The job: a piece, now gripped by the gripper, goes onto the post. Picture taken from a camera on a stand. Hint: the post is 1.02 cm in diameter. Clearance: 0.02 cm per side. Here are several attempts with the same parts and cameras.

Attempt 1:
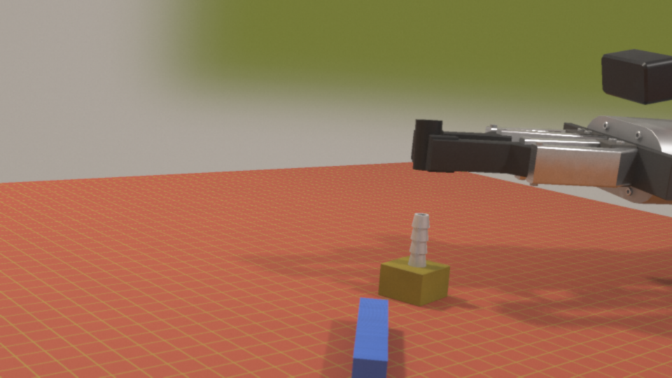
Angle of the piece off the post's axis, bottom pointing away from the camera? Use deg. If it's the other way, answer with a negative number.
-4

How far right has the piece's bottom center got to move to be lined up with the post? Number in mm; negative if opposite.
-0.1

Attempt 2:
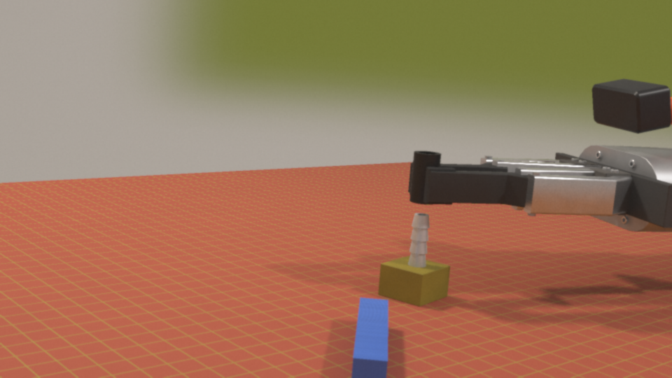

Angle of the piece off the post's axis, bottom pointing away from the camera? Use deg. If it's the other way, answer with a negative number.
0

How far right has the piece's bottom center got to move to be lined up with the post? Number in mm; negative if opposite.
0.0

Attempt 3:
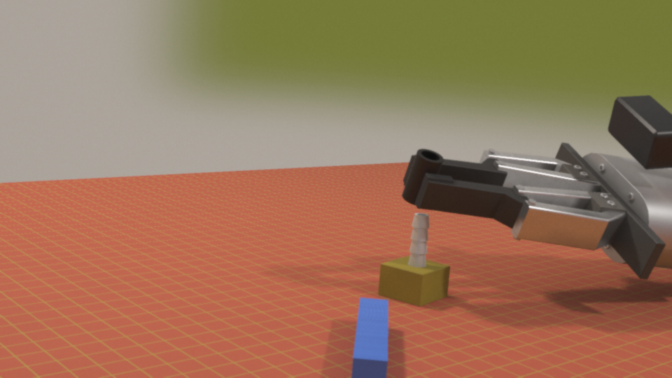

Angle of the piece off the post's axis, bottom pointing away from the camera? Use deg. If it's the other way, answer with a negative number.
16

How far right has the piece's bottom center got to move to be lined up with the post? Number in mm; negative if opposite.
4.7

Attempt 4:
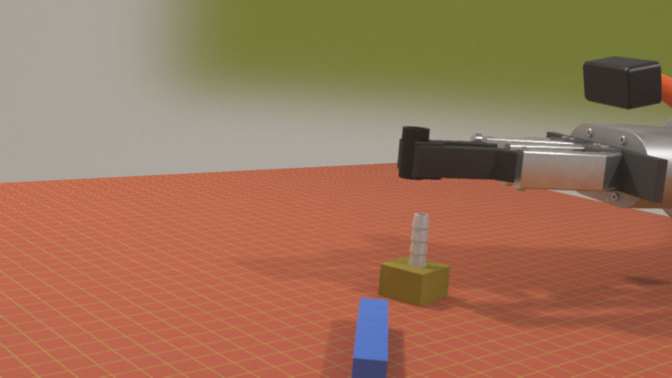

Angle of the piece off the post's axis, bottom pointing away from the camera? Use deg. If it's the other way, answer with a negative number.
0

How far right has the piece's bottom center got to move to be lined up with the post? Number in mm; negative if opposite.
7.4

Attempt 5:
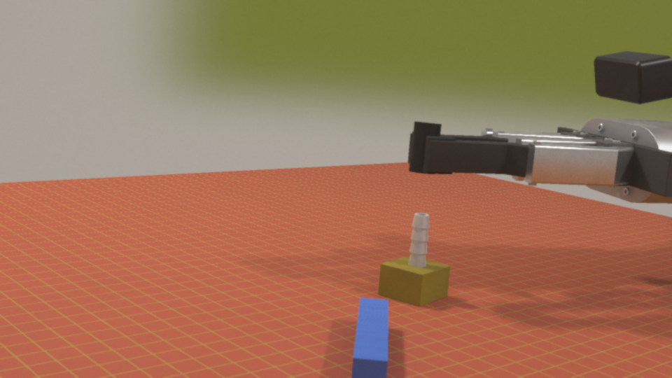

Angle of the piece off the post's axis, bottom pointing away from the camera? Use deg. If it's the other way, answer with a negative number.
-5

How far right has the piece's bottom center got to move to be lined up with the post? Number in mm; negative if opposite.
2.0

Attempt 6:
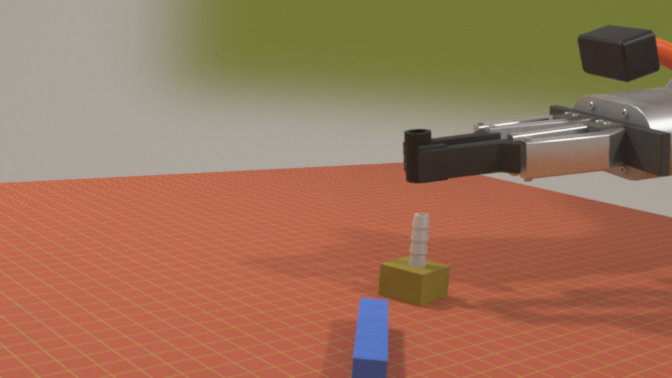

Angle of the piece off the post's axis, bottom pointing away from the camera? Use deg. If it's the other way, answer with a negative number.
5

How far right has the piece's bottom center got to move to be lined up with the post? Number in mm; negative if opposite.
3.1

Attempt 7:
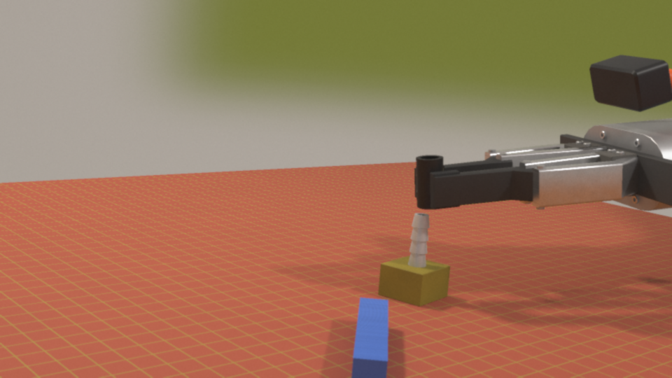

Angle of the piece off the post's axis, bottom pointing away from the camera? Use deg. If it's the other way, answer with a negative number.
3

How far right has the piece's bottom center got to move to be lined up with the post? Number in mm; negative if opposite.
-4.4

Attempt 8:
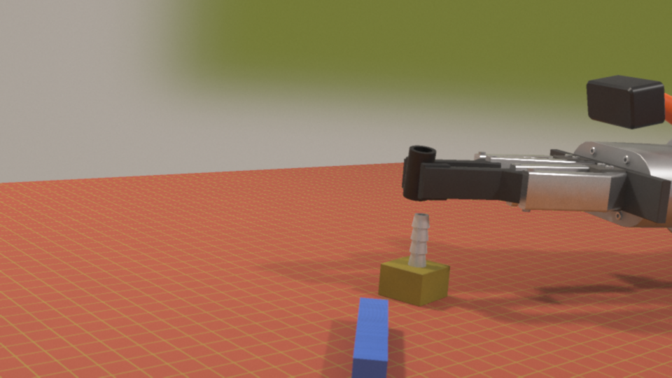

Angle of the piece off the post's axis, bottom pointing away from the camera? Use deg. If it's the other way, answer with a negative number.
9

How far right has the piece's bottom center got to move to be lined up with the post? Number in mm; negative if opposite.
4.2
